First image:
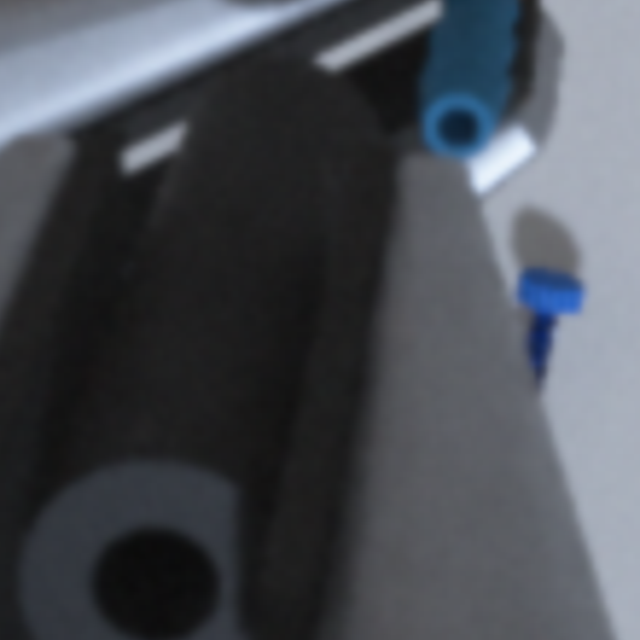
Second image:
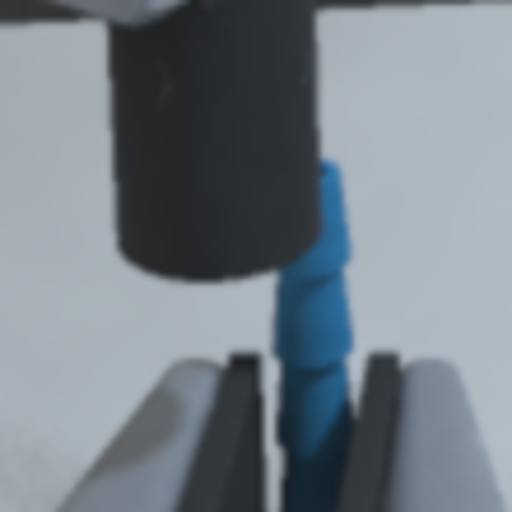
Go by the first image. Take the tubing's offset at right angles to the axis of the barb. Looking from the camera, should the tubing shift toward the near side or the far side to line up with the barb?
Near side

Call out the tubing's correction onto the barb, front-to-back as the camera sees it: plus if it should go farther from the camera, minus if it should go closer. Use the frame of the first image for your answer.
-3.1 mm

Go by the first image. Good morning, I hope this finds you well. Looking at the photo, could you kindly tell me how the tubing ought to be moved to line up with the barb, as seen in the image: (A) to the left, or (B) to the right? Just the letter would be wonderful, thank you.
B
